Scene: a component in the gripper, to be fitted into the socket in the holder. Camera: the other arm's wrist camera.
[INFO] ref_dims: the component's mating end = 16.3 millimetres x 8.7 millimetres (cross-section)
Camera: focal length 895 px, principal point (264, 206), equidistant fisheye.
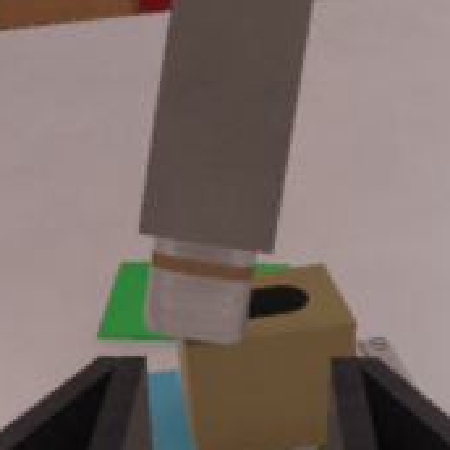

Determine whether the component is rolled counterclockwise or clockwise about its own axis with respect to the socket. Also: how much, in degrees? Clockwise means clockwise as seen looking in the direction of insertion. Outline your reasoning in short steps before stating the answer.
Across its tip, its midline runs from (145, 324) to (239, 339)
Matched to the socket, that would run from (145, 327) to (239, 336)
So it's rolled about 11° clockwise
So: 11 degrees clockwise
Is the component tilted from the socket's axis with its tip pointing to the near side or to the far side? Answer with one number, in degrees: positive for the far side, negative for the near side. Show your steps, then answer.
If it were straight, the component would be seen about 57° from end-on
It's seen about 74° from end-on
Its rear end leans 74 - 57 = 17° to the far side, so its tip points to the near side
So: -17
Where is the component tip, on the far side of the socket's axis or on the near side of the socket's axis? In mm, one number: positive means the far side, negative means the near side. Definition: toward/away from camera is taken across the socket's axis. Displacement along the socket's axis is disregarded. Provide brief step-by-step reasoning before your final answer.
Tip at (192, 332), socket at (259, 302)
Gap along the axis ≈ 2.3 mm
Pushed straight in, it lands at (194, 344)
Its miss has a component of 37.0 px to the near side
Scale that way ≈ 3.2 px/mm
Offset = 37.0 / 3.2 = 11.6 mm
So: -11.6
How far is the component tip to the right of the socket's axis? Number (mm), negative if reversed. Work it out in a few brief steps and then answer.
Tip at (192, 332), socket at (259, 302)
Gap along the axis ≈ 2.3 mm
Pushed straight in, it lands at (194, 344)
Its miss has a component of 68.2 px left
Scale that way ≈ 5.98 px/mm
Offset = 68.2 / 5.98 = 11.4 mm
So: -11.4
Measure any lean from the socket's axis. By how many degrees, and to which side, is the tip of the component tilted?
13° to the left
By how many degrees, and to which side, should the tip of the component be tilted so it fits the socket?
13° to the right
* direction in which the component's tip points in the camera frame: [-0.16, 0.98, 0.13]
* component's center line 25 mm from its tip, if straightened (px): (179, 189)
